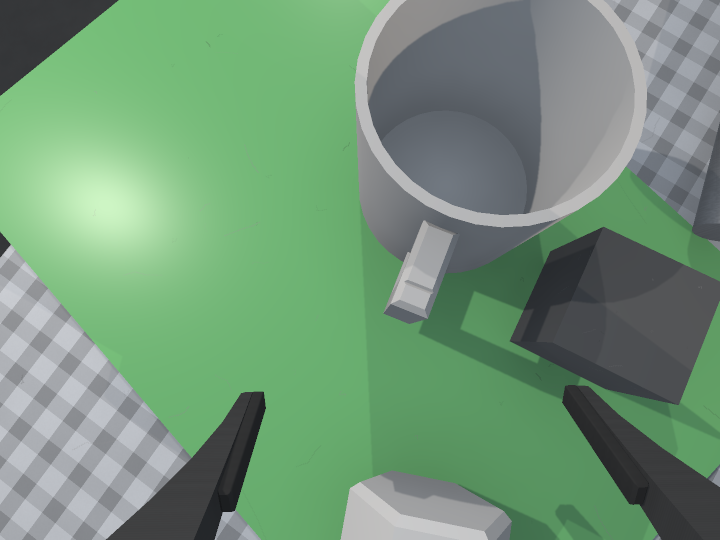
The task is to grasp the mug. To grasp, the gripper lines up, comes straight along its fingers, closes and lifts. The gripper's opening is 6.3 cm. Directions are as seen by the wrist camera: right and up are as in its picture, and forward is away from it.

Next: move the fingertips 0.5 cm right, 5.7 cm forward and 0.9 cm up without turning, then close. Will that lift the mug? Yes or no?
No

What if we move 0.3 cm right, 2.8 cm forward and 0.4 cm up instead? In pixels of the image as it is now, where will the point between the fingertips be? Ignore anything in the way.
(411, 353)

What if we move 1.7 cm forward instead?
(405, 377)

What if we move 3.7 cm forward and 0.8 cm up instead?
(398, 331)

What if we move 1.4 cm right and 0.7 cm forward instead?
(472, 386)

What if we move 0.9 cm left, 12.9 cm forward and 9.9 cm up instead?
(363, 127)

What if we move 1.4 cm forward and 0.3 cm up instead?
(406, 365)

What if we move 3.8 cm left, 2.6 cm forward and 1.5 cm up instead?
(260, 312)

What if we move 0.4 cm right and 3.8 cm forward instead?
(410, 359)
